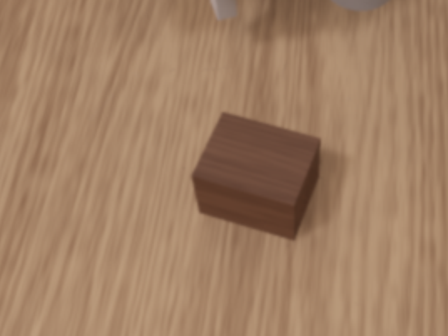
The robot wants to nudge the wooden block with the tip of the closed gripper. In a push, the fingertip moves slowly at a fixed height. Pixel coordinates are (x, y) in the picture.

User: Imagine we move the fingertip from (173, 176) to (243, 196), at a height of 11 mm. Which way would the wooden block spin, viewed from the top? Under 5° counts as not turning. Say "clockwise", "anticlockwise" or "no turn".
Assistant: anticlockwise
